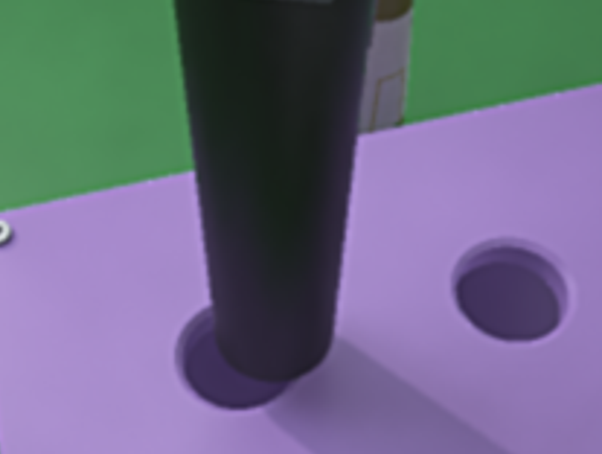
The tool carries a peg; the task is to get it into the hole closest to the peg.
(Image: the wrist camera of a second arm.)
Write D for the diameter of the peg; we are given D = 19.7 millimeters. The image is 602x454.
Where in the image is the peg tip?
[274, 329]
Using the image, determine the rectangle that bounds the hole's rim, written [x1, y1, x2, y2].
[181, 304, 297, 407]
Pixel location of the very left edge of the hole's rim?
[181, 356]
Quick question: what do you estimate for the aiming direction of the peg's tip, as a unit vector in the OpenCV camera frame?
[0.01, 0.44, 0.90]
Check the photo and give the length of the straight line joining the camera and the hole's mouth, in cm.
14.6 cm
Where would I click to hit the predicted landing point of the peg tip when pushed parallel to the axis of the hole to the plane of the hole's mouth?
[274, 352]
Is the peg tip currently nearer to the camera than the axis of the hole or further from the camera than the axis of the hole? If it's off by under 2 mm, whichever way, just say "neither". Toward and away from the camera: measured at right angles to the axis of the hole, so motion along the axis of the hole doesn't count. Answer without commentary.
neither
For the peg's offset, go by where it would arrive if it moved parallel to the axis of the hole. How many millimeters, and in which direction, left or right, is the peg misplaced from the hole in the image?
6.0 mm, right
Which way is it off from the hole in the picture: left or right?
Right
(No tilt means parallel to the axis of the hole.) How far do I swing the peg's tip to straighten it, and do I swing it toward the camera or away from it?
2°, away from the camera
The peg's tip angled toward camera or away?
toward
